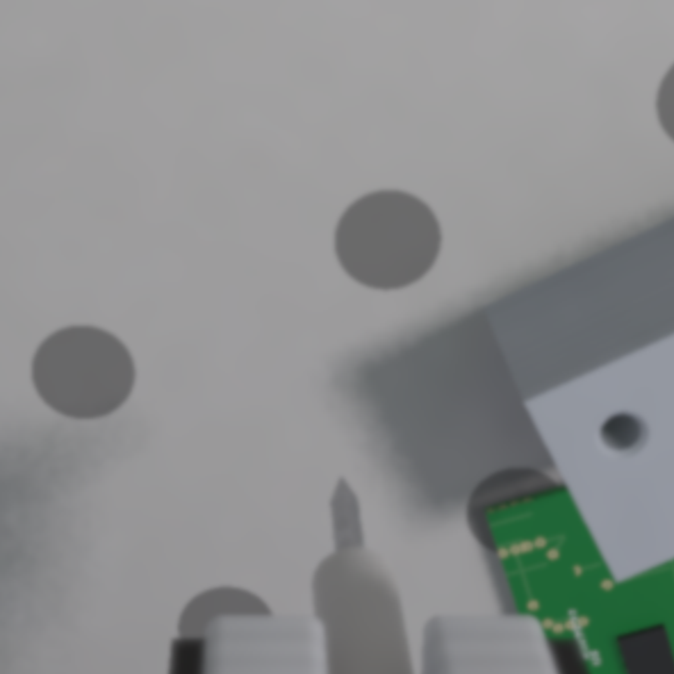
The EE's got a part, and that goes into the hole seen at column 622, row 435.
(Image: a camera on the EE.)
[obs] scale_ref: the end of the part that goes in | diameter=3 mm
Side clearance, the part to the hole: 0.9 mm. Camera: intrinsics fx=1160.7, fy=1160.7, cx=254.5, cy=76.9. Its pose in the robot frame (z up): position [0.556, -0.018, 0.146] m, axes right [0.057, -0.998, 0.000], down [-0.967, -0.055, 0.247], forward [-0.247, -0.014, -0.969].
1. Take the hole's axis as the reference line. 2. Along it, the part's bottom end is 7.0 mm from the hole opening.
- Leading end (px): (341, 478)

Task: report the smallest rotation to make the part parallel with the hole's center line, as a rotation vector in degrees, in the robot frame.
[0, 0, 0]
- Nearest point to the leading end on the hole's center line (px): (641, 469)

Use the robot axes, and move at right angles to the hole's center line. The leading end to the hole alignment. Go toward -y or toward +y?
-y

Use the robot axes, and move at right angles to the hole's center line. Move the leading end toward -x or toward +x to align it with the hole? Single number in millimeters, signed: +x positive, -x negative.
3.0
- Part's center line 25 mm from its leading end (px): (361, 640)

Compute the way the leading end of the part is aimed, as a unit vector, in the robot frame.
[0.00, 0.00, -1.00]

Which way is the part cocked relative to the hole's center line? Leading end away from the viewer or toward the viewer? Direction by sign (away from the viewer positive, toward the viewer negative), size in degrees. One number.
0

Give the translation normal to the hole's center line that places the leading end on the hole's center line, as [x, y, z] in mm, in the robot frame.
[3.0, -33.1, 0.0]
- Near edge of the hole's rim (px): (616, 417)

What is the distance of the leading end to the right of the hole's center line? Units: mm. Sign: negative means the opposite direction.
-31.7
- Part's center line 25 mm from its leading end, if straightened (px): (361, 640)
